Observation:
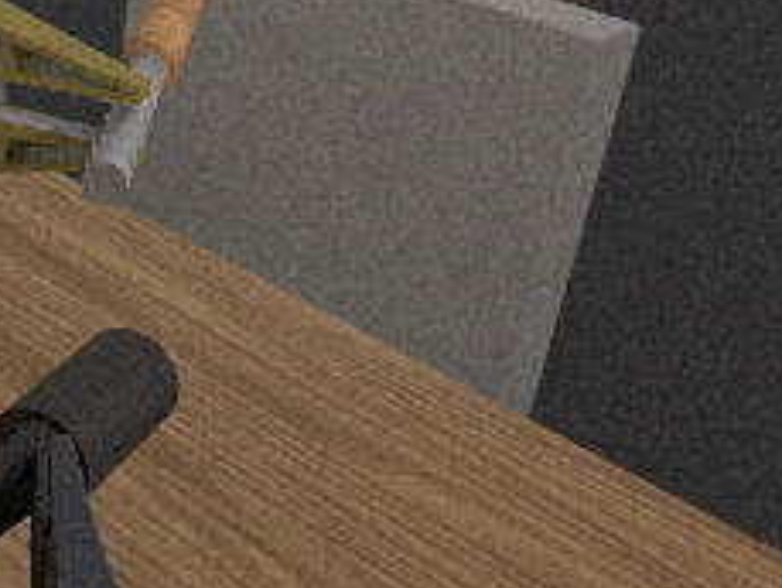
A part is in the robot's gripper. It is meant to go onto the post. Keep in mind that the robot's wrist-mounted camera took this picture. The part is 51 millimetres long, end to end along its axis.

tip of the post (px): [103, 183]
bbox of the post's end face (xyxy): [80, 162, 126, 205]
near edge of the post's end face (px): [109, 163]
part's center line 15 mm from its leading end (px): [73, 428]
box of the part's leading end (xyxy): [84, 326, 180, 424]
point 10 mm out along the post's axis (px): [94, 208]
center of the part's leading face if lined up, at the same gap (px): [33, 366]
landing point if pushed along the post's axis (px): [181, 189]
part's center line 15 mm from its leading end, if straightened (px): [114, 439]
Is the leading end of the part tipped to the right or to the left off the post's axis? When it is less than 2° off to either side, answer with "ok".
right
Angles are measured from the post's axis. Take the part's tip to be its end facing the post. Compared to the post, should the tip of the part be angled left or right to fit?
Left.
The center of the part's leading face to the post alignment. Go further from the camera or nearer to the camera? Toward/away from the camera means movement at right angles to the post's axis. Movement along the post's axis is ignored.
further
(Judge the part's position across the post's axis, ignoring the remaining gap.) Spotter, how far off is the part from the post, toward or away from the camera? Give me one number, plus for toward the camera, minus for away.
+3.3 mm
